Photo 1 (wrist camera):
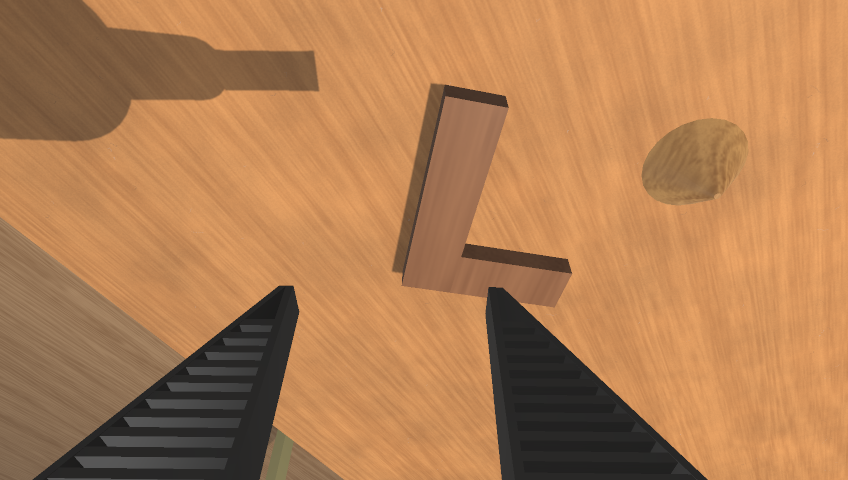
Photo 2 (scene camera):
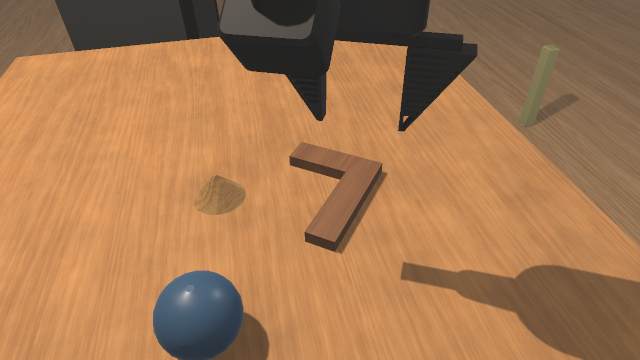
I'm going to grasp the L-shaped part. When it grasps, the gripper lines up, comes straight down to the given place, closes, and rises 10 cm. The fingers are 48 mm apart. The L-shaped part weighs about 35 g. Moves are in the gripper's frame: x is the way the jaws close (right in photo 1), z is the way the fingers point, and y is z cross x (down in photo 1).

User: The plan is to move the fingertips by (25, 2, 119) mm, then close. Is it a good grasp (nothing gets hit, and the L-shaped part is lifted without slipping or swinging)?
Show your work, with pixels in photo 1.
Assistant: Open fingertips: (410, 102) and (521, 102)
Their height above the table: 7 mm
Way in: clear.
The fingers overlap it by 5 mm from their tips.
Width at the pads: 28 mm
Once gripped, the pads press on it about 5° from head-on.
Weight: about 35 g
Center of mass: (470, 230), 72 mm horizontally from the middle of where it's gripped
The pads can hold that.
Answer: Yes

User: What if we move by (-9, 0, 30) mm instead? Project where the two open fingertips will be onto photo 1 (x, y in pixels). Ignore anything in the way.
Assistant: (287, 225) and (448, 227)

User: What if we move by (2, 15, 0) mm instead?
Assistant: (312, 337) and (489, 339)

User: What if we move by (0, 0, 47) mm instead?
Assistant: (325, 192) and (474, 194)

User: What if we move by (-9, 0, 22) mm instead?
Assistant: (279, 241) and (446, 242)

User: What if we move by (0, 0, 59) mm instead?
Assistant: (331, 172) and (471, 173)

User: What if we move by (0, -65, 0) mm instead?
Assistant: (236, 33) and (518, 35)

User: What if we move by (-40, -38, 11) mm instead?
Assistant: (100, 141) and (316, 143)

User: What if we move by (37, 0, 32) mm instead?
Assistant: (441, 222) and (602, 223)
